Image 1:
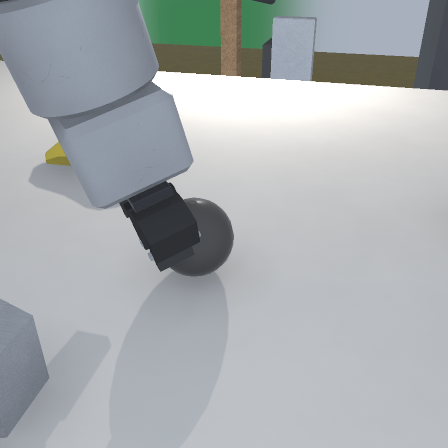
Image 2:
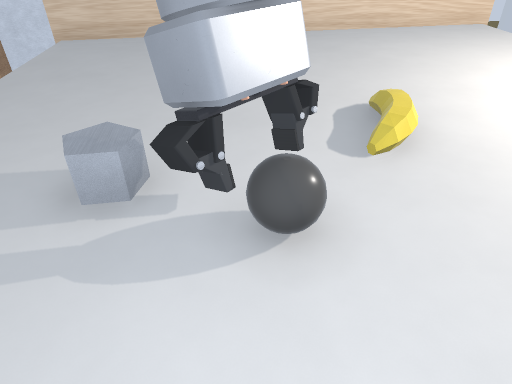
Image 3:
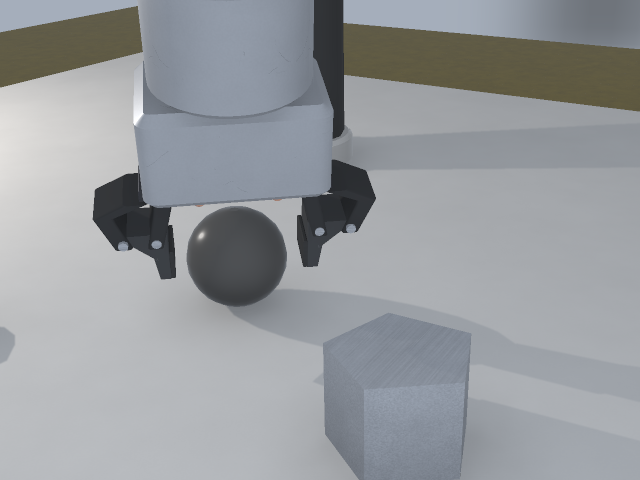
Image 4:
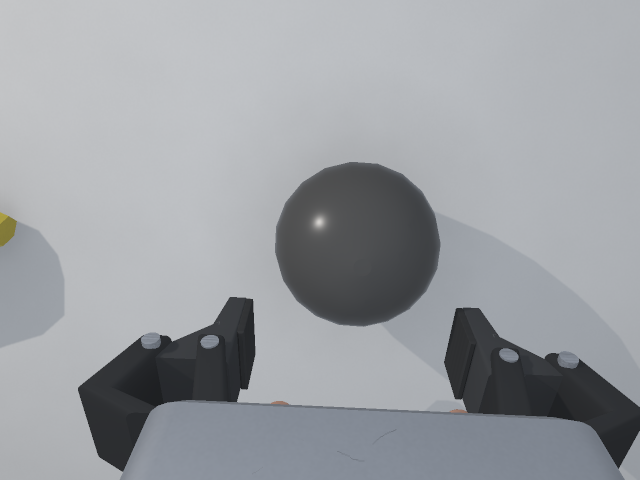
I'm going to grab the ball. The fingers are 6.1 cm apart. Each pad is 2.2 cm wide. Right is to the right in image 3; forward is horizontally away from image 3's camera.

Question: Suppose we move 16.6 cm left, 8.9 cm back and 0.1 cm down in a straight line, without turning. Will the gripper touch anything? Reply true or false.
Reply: false
